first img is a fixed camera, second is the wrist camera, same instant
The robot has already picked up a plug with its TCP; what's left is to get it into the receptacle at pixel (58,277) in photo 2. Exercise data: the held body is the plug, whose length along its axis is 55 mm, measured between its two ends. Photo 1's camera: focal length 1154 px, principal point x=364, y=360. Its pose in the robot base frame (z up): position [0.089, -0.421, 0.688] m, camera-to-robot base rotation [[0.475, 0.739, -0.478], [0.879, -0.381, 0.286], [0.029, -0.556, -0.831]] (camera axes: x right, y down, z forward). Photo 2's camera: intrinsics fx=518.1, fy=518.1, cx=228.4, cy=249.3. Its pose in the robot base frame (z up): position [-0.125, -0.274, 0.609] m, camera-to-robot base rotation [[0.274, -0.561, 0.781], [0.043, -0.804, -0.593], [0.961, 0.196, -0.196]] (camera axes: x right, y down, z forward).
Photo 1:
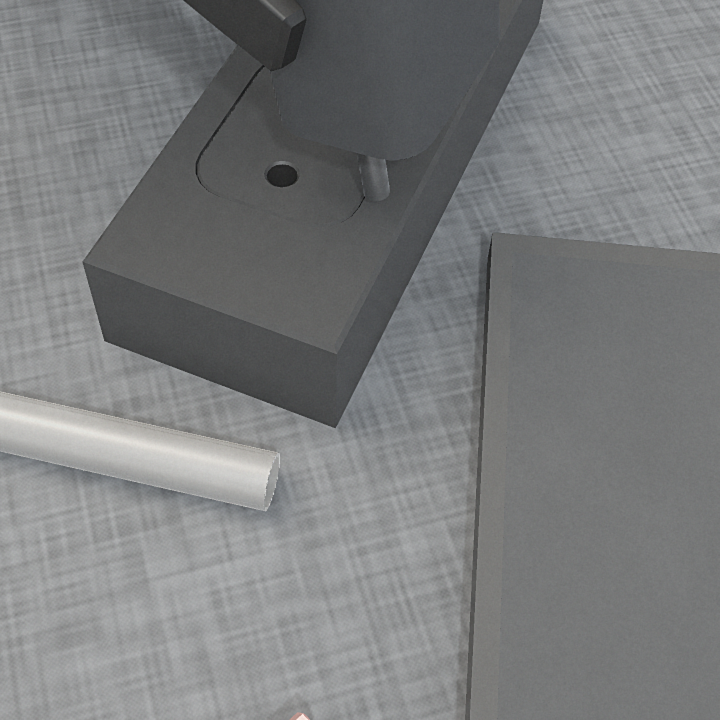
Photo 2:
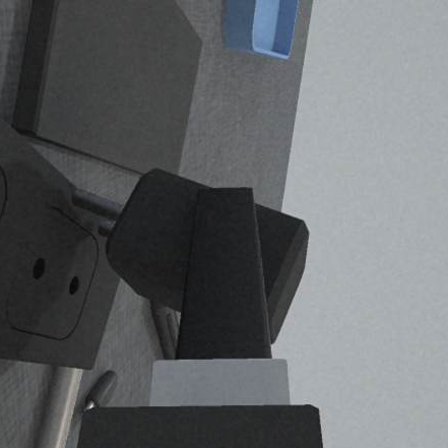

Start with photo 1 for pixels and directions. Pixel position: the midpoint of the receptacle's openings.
x=305, y=136
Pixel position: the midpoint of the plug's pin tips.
x=403, y=156
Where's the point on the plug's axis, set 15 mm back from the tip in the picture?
x=393, y=86
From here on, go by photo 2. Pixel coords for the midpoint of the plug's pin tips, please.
x=89, y=213
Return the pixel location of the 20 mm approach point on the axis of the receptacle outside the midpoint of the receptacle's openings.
x=132, y=295
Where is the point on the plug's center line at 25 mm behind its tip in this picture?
x=176, y=247
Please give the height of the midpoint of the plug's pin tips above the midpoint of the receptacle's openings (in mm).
2.6
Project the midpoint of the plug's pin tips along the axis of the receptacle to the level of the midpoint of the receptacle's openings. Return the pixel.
x=80, y=211
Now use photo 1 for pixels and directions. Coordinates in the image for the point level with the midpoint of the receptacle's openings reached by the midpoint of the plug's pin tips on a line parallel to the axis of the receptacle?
x=402, y=166
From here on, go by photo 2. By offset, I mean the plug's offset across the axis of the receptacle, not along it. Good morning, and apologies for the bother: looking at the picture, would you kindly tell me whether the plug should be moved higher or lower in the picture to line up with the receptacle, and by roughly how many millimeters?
Lower, by 17.6 mm
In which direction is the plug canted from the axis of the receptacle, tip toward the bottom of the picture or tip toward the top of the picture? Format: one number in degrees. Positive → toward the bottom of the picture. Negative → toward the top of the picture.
-9.3
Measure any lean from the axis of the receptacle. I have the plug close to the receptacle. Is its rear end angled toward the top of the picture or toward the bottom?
Bottom
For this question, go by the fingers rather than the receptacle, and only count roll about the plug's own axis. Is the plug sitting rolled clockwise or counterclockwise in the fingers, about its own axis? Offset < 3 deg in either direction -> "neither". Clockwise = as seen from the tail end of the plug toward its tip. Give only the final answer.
Counterclockwise
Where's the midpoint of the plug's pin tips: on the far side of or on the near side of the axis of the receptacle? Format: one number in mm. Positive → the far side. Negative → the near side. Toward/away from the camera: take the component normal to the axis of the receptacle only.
+3.0
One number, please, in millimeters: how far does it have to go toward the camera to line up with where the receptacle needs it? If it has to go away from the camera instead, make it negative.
+3.0 mm
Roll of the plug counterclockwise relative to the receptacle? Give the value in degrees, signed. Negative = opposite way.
-5.0
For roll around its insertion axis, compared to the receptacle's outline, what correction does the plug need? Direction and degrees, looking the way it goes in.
Counterclockwise 5.0°
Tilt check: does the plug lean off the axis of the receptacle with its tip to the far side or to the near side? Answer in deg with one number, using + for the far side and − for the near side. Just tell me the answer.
+1.3
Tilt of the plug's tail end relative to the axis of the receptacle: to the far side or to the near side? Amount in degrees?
1.3 deg to the near side
